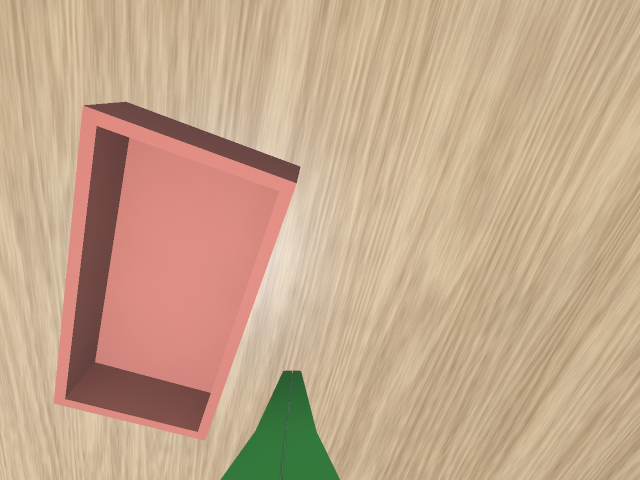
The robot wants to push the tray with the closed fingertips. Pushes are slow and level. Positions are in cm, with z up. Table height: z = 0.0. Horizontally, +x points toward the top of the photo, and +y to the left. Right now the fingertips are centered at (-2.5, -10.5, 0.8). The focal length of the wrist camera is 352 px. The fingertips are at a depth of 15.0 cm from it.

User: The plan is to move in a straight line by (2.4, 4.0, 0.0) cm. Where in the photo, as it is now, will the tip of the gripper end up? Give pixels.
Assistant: (190, 327)

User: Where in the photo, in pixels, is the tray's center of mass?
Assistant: (173, 286)

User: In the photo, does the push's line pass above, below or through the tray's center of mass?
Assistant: Below it

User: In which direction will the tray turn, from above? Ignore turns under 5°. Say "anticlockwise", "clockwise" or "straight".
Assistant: clockwise
